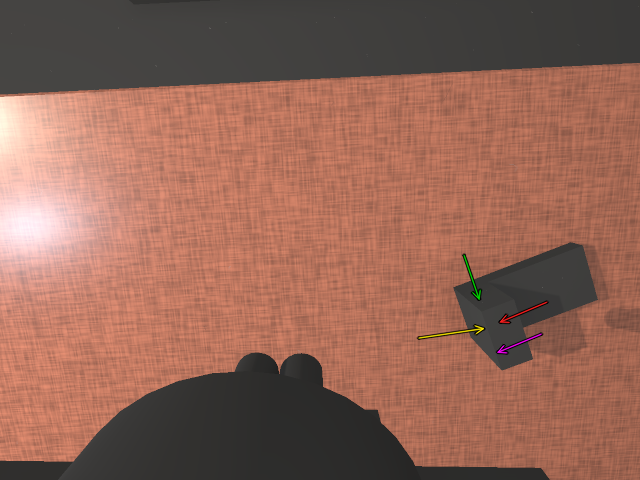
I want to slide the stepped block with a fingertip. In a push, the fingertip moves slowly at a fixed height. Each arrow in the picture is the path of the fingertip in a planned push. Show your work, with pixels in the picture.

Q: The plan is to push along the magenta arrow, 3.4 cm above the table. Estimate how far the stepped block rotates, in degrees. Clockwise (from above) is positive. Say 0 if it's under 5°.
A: Center of mass: (512, 305)
Path: (541, 334) to (498, 352)
Looking along the push, its line passes 1.8 cm left of the center of mass.
Pushing on the left turns it clockwise.
Answer: 23
